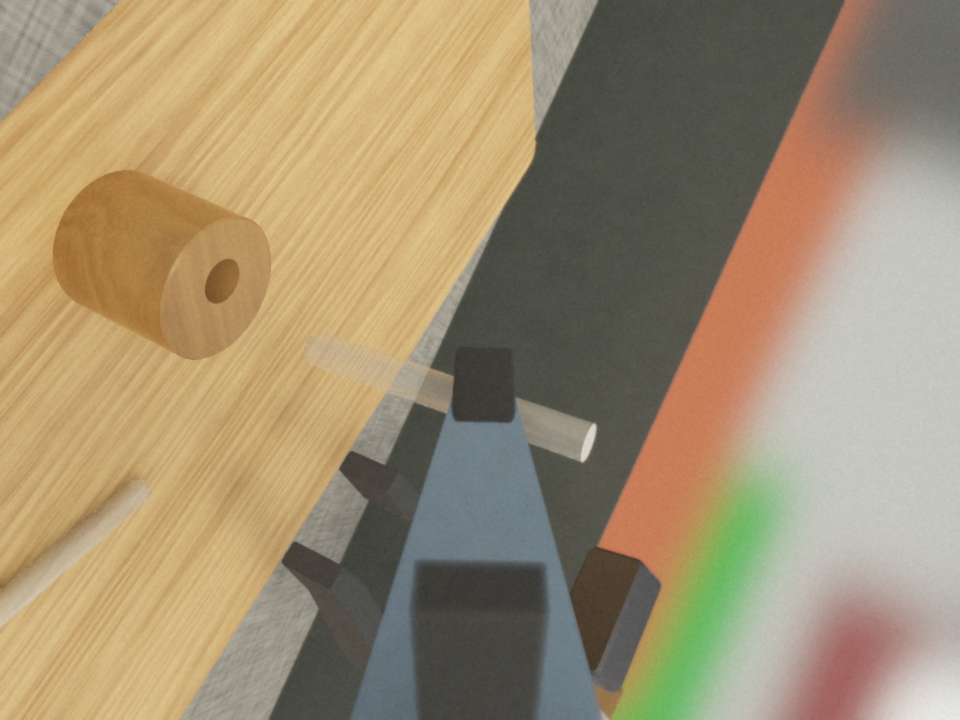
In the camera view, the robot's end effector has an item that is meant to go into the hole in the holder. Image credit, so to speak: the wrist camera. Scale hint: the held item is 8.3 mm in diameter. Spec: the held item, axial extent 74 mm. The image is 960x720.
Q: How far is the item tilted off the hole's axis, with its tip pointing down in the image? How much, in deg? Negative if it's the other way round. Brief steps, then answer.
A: Tip at (307, 345)
50 mm back along its center line: (488, 408)
If it were straight, that would be at (486, 431)
The difference has a component of 22.1 px up in the image
At about 4.48 px/mm, that's 22.1 / 4.48 = 4.9 mm
Its back end leans asin(4.9 / 50) = 6° that way, so its tip points down in the image
Answer: 6

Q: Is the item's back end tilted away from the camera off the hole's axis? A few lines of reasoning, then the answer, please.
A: If it were straight, the item would be seen about 61° from end-on
It's seen about 56° from end-on
Its back end leans 61 - 56 = 5° toward the camera, so its tip points away from the camera
Answer: no

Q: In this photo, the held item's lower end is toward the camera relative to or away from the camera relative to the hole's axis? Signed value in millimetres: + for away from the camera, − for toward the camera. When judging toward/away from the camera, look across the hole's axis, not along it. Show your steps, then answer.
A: Tip at (307, 345), hole at (222, 281)
Gap along the axis ≈ 28.7 mm
Pushed straight in, it lands at (217, 301)
Its miss has a component of 4.4 px away from the camera
Scale that way ≈ 2.43 px/mm
Offset = 4.4 / 2.43 = 1.8 mm
Answer: 1.8
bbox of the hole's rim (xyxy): [204, 258, 239, 303]
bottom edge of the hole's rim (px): (211, 302)
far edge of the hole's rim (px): (235, 287)
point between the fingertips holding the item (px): (483, 393)
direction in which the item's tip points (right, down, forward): [-0.88, -0.28, 0.37]
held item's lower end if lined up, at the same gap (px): (314, 324)
